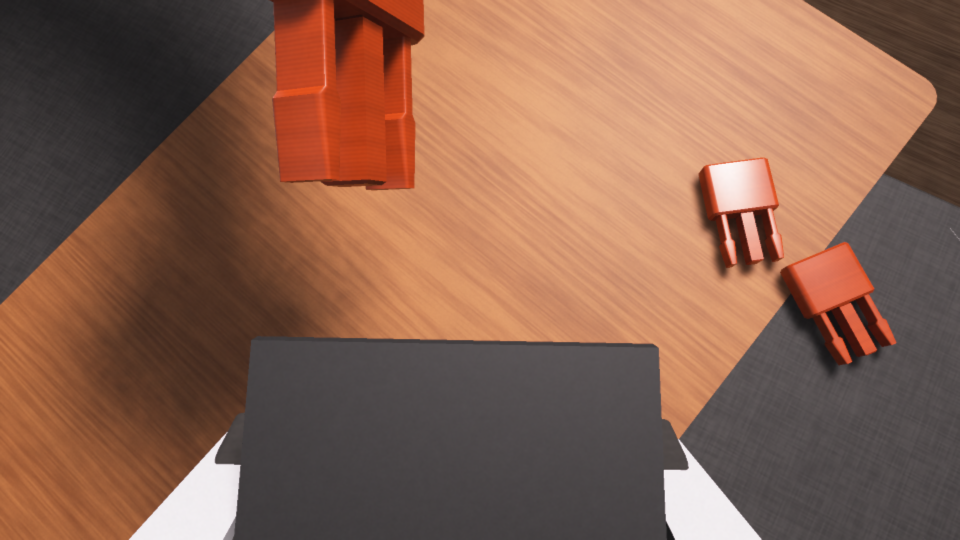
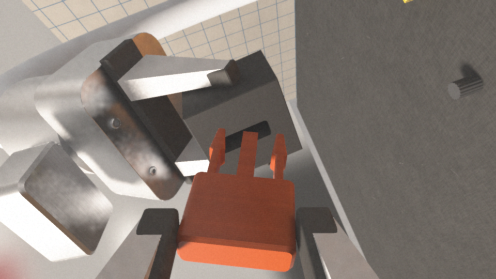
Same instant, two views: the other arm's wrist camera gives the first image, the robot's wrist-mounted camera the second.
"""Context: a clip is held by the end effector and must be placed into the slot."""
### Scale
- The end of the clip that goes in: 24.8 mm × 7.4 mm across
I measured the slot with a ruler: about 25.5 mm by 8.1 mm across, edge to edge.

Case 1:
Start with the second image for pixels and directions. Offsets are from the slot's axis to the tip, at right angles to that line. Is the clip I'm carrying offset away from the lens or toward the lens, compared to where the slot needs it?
It's offset toward the lens.
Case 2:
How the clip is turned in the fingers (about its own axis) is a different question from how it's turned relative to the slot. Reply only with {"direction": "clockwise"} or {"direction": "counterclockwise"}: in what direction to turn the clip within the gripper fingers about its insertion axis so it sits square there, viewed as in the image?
{"direction": "counterclockwise"}
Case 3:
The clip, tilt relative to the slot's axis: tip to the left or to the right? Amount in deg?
Right, 15.6°
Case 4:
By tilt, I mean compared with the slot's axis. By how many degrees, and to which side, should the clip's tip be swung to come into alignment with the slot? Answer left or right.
15.6 degrees, left
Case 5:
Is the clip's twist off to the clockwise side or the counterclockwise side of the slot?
clockwise
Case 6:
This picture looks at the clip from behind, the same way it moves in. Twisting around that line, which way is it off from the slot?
Clockwise.
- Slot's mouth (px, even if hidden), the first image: [459, 353]
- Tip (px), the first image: [354, 185]
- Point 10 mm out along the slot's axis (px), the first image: [461, 274]
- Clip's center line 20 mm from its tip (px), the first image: [349, 36]
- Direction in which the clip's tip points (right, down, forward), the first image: [0.02, 1.00, 0.06]
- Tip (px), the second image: [250, 139]
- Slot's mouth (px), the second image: [242, 138]
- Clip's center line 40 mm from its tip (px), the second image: [237, 238]
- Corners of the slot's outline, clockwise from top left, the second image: [210, 143], [266, 119], [272, 133], [218, 156]
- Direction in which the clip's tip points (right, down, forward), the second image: [0.09, -0.62, 0.78]
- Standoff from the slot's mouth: 23 mm
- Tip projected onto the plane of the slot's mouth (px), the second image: [239, 106]
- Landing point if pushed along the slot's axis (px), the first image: [344, 354]
